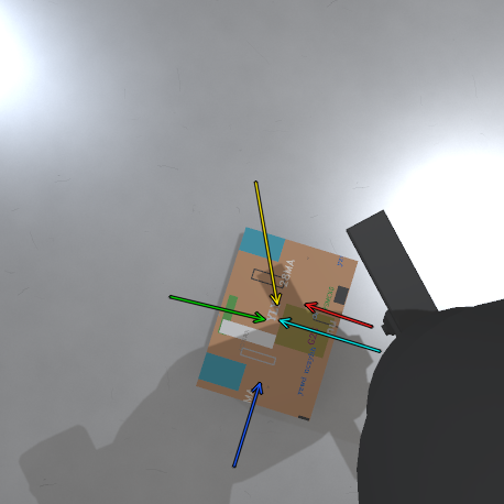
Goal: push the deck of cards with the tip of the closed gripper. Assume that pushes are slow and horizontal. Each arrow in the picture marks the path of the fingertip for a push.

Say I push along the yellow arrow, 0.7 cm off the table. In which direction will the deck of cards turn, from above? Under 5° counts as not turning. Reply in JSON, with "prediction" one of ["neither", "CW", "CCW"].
{"prediction": "neither"}
